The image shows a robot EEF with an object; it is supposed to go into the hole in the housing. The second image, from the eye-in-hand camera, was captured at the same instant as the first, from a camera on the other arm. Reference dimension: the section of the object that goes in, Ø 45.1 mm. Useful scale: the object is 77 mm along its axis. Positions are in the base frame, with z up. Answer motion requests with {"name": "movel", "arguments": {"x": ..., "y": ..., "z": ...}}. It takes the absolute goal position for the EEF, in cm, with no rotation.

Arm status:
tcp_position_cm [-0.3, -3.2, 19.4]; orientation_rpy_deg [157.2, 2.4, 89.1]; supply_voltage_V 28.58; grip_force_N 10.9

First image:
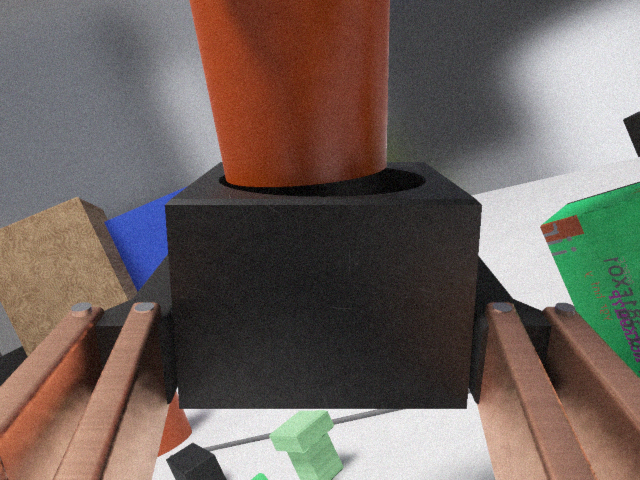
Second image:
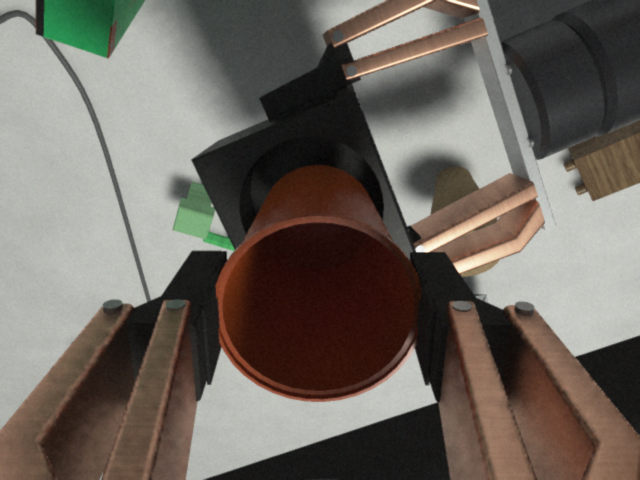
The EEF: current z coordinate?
19.4

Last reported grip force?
10.9 N
